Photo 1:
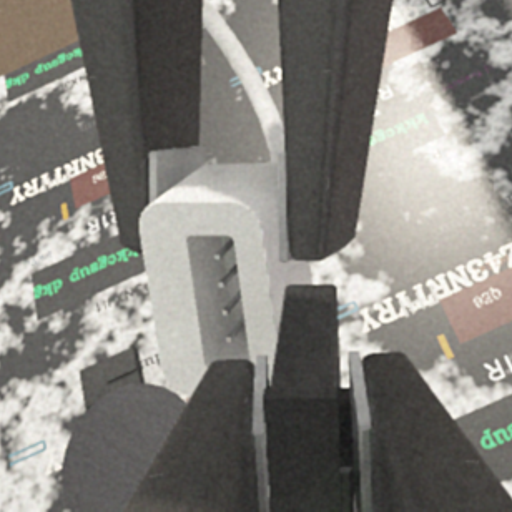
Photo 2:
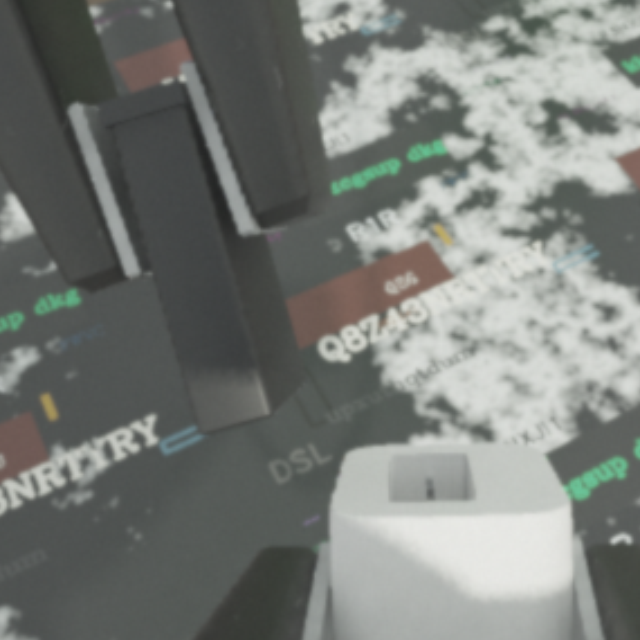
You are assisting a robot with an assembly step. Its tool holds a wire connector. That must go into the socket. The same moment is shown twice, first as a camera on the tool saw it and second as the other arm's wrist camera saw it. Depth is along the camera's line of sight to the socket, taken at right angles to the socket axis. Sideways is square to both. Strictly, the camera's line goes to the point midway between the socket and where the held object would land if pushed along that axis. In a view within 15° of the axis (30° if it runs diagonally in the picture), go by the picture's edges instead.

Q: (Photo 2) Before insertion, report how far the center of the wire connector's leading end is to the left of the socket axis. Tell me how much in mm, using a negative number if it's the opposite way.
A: +15.0
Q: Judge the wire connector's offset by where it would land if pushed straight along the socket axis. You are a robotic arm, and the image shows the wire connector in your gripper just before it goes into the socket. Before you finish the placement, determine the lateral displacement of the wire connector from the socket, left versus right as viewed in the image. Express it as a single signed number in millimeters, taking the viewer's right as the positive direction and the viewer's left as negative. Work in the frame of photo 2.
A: -15.0 mm
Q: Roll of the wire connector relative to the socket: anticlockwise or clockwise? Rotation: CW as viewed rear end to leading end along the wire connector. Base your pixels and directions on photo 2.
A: Clockwise
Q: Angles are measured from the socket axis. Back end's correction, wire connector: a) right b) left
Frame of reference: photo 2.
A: a
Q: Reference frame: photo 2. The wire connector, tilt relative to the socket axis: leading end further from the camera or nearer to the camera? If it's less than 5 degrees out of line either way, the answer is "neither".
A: neither
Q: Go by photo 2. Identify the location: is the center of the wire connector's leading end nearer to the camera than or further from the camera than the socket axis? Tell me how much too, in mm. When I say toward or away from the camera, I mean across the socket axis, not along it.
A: Further, 4.8 mm
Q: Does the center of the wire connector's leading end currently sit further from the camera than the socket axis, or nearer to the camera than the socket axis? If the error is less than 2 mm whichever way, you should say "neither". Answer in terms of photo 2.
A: Further
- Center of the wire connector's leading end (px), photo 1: (314, 354)
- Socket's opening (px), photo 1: (218, 303)
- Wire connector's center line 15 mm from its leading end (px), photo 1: (310, 419)
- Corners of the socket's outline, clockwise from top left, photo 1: (185, 234), (233, 235), (251, 371), (205, 368)
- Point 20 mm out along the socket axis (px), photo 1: (154, 376)
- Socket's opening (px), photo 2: (430, 475)
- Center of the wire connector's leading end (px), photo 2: (258, 407)
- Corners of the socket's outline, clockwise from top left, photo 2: (390, 454), (466, 452), (478, 500), (386, 502)
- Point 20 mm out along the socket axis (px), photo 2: (424, 244)
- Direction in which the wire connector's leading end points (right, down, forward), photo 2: [0.28, 0.96, -0.03]
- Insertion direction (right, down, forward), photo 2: [0.02, 1.00, -0.02]
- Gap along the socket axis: 5.6 mm
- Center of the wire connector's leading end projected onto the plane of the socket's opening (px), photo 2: (259, 470)
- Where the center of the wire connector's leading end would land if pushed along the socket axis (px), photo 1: (326, 334)
